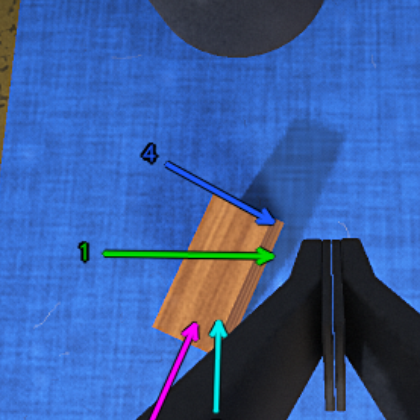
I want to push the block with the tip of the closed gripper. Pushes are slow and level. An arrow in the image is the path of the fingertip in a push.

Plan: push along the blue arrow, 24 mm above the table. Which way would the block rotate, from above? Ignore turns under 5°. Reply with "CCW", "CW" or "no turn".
CW
